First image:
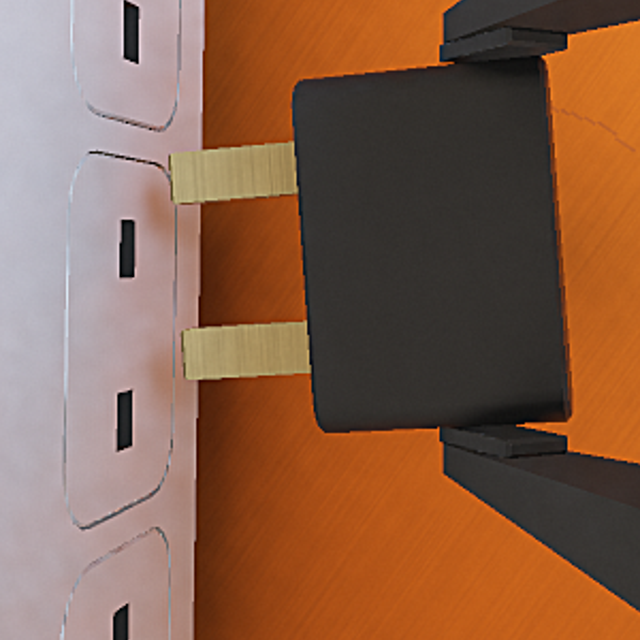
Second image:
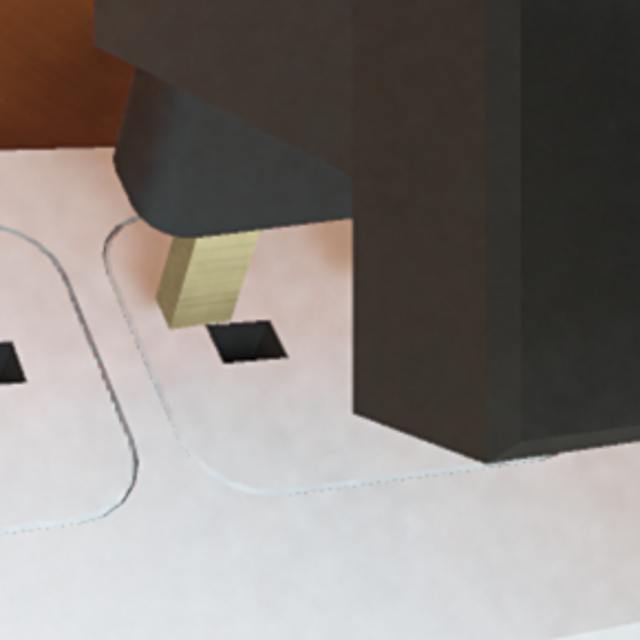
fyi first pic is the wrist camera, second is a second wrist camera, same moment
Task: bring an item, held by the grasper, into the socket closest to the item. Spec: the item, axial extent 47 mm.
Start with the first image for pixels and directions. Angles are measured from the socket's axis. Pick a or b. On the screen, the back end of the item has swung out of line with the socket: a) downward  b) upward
b
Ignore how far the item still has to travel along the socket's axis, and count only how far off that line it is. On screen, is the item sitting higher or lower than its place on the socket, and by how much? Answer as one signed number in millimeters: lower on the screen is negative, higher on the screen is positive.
+8.8 mm
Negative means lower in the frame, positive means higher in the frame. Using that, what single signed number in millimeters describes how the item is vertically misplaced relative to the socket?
+8.8 mm
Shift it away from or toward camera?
Away
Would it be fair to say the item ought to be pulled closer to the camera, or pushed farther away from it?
pushed
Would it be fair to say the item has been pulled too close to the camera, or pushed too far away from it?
pulled
